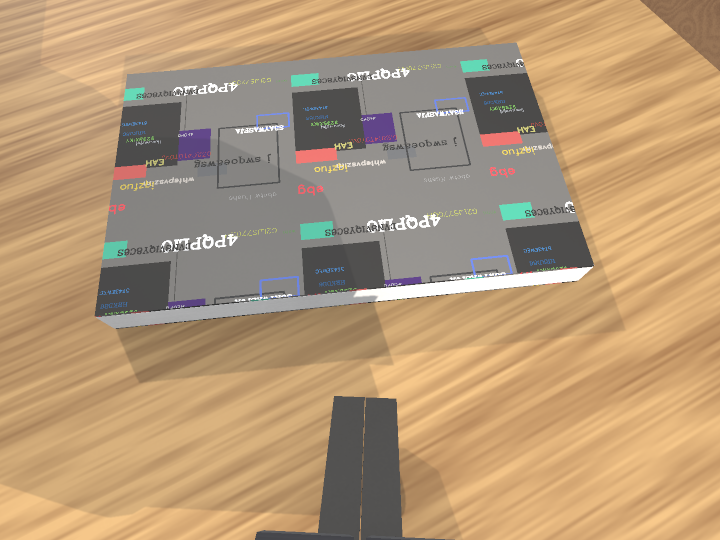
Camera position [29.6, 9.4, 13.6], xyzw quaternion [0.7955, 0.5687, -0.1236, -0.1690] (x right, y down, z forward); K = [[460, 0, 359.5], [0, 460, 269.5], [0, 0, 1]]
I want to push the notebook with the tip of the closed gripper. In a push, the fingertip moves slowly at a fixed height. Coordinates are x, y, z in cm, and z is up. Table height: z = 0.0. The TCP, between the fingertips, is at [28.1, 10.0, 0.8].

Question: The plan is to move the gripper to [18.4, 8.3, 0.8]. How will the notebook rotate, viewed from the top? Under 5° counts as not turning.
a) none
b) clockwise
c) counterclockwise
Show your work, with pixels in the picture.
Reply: The push goes from [364, 412] to [227, 153].
In the picture, it goes mostly up.
The center of mass is at [336, 171].
The push's line passes left of the center of mass.
Pushing up, left of the center of mass, turns it clockwise.
Answer: b

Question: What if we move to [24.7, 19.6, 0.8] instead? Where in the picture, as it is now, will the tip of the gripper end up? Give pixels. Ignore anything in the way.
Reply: [611, 208]

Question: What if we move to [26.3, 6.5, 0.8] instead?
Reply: [223, 389]
